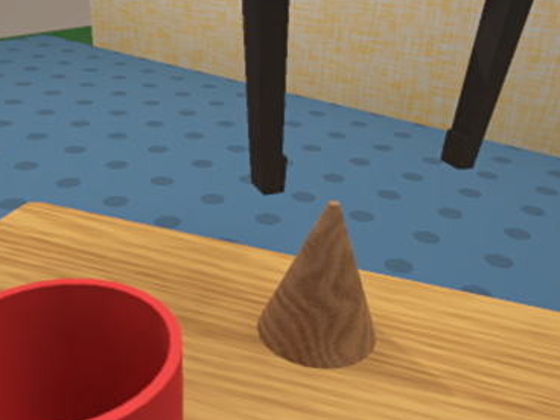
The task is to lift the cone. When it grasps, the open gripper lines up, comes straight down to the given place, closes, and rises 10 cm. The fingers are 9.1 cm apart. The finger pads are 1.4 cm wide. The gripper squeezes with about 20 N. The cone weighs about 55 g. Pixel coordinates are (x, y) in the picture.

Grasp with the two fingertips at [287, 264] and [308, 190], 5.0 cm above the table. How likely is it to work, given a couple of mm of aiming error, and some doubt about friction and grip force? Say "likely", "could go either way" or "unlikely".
unlikely
